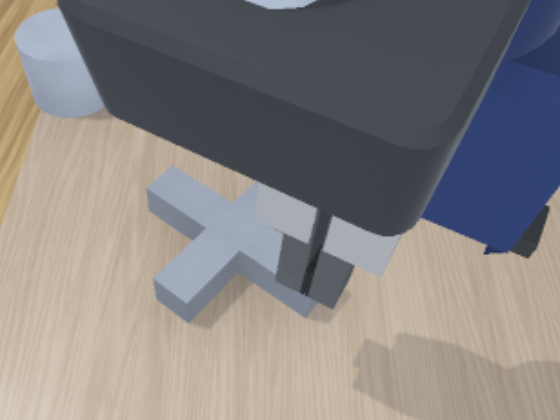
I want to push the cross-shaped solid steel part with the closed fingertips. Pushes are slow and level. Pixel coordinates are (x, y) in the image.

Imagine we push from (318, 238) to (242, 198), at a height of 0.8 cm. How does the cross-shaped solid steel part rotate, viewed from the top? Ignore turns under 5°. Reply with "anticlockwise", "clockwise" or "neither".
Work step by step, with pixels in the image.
In the image, it goes mostly left.
The center of mass is at (235, 237).
The push's line passes above the center of mass.
Pushing left, above the center of mass, turns it counterclockwise.
Answer: anticlockwise
